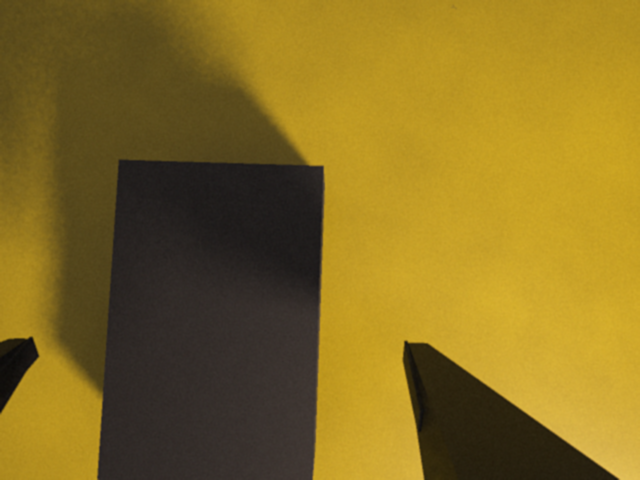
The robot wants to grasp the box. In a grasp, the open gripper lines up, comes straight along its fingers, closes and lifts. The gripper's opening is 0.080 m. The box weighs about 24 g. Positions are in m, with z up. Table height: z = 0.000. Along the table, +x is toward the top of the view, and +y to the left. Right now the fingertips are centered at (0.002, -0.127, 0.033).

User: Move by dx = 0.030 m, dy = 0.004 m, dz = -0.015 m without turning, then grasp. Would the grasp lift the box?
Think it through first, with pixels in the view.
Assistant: Open fingertips: (62, 217) and (374, 219)
Their height above the table: 0.018 m
Way in: clear.
The fingers overlap it by 0.010 m from their tips.
Width at the pads: 0.048 m
Once gripped, the pads press on it head-on.
Weight: about 24 g
Center of mass: (224, 314)
The pads can hold that.
Answer: Yes.
